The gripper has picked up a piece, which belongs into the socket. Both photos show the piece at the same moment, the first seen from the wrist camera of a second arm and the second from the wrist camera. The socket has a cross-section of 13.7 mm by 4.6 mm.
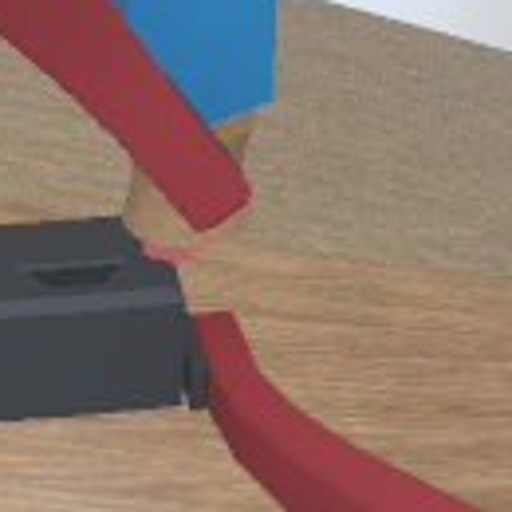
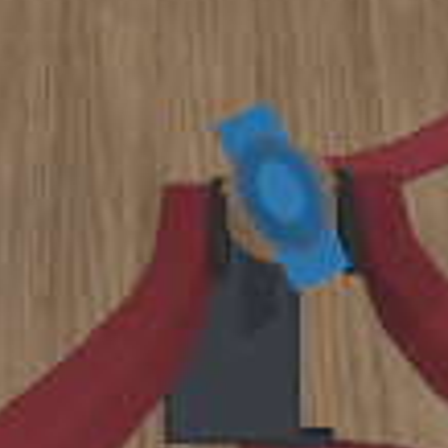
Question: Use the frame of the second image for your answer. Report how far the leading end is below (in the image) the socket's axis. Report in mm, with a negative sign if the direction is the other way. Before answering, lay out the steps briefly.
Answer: Leading end at [281, 205], socket at [258, 295]
Gap along the axis ≈ 5.4 mm
Pushed straight in, it lands at [281, 206]
Its miss has a component of 88.9 px up in the image
Scale that way ≈ 5.99 px/mm
Offset = 88.9 / 5.99 = 14.8 mm
So: -14.8
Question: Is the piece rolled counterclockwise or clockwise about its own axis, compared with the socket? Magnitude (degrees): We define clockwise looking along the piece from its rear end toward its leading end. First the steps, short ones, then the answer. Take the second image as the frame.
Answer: Across its leading end, its midline runs from [272, 209] to [290, 201]
Matched to the socket, that would run from [271, 205] to [291, 205]
So it's rolled about 26° counterclockwise
So: counterclockwise, 26°
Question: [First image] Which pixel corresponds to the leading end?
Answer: [186, 248]
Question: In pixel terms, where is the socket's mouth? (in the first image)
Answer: [75, 273]
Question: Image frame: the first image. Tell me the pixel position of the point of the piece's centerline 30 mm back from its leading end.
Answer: [188, 40]
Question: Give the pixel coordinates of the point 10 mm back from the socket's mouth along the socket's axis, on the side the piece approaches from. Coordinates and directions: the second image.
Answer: [256, 299]
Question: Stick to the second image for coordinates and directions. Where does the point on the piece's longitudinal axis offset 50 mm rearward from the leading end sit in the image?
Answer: [280, 194]
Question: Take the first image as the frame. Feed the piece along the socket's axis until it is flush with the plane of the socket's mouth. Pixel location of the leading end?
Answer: [185, 280]
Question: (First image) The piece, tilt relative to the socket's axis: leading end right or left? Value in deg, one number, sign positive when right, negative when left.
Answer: 0
